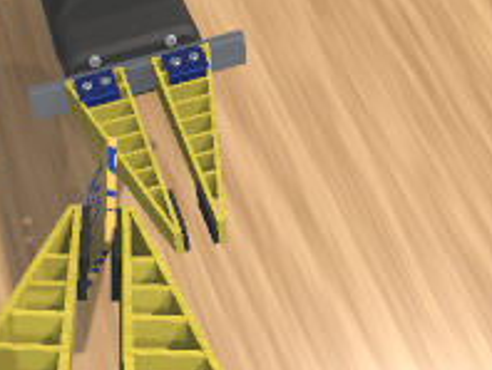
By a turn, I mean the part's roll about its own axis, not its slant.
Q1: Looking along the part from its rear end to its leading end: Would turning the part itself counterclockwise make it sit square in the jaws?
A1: Yes
